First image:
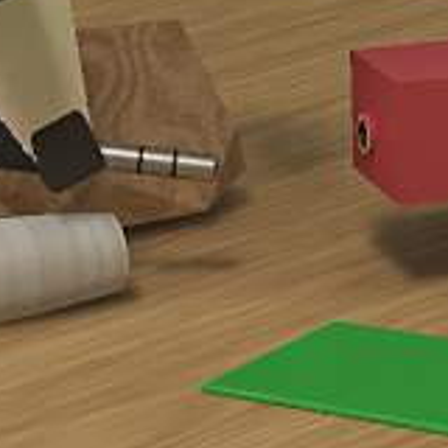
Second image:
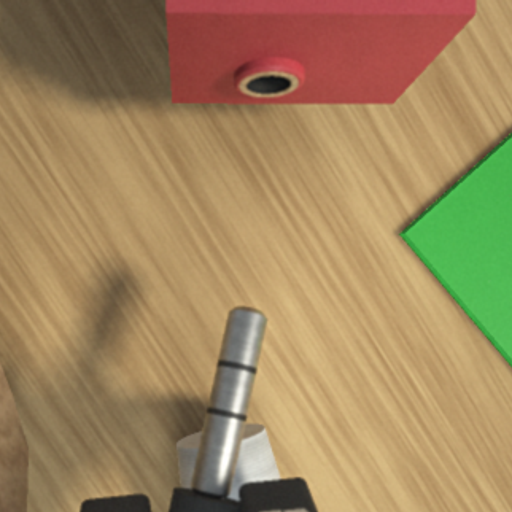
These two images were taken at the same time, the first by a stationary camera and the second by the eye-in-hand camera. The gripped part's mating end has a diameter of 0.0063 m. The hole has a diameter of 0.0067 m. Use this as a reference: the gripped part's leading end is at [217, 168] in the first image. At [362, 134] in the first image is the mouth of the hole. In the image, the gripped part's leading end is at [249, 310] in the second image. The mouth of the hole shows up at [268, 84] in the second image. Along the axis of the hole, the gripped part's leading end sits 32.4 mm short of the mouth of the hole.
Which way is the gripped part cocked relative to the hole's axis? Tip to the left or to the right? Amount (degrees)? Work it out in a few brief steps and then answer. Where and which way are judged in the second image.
Tip at [249, 310]
30 mm back along its center line: [208, 496]
If it were straight, that would be at [248, 493]
The difference has a component of 37.8 px to the left
At about 6.25 px/mm, that's 37.8 / 6.25 = 6.0 mm
Its back end leans asin(6.0 / 30) = 12° that way, so its tip points to the right
Final answer: right, 12°
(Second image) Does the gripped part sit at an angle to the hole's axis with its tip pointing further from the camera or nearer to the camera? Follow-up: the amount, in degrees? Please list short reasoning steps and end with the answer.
If it were straight, the gripped part would be seen about 88° from end-on
It's seen about 77° from end-on
Its back end leans 88 - 77 = 11° nearer to the camera, so its tip points further from the camera
Final answer: further, 11°
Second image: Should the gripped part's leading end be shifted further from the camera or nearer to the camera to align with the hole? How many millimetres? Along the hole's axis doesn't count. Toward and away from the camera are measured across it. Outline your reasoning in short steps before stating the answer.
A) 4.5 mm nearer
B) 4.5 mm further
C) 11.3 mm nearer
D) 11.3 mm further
The second image: tip at [249, 310], hole at [268, 84]
The first image: tip at [217, 168], hole at [362, 134]
Let g be the gap along the axis, d the offset away from the second image's camera, and s the offset to the right in the second image
s ≈ -2.7 mm
In the second image it looks 31.6 mm out along the axis: 0.93 g + 0.38 d + 0.01 s = 31.6
In the first image it looks 4.1 mm across the axis (down is positive): 0.99 d + 0.12 s = 4.1
Solving: g = 32.2 mm, d = 4.5 mm
Final answer: A
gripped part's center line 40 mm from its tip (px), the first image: [35, 147]
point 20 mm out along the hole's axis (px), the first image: [274, 143]
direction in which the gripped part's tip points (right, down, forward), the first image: [0.99, 0.12, 0.00]
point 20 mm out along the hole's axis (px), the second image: [267, 225]
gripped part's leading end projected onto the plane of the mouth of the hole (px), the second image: [250, 98]
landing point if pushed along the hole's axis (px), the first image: [360, 153]
